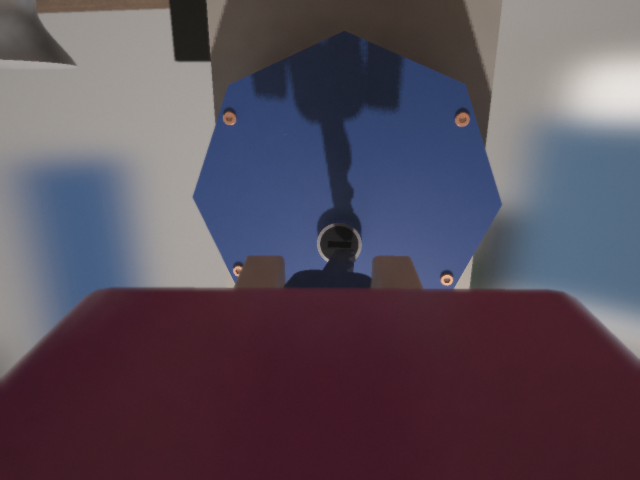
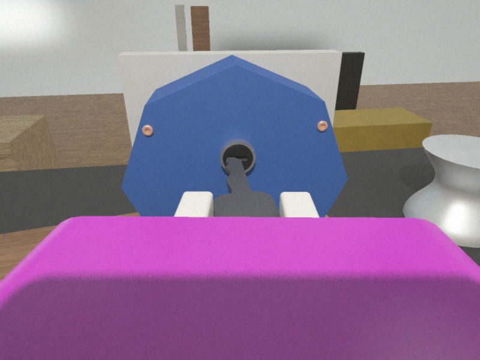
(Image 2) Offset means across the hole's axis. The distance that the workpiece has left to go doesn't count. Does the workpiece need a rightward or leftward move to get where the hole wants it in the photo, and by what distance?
Rightward, 3.6 mm

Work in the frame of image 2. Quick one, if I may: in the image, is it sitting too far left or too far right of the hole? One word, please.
left

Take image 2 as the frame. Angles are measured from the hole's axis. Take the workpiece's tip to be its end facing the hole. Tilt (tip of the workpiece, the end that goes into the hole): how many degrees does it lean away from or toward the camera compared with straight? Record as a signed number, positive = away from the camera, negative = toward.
-5°

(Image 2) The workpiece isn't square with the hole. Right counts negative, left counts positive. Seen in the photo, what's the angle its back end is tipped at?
-5°

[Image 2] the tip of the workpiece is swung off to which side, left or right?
left

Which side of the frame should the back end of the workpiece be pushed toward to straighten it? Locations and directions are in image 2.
Left

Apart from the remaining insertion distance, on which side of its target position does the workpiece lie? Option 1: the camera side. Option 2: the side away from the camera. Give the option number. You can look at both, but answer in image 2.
1

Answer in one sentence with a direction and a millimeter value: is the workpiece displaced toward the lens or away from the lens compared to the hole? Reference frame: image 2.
It is displaced 1.9 mm toward the lens.

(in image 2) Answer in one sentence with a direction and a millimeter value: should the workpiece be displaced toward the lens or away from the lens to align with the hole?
It should be displaced 1.9 mm away from the lens.
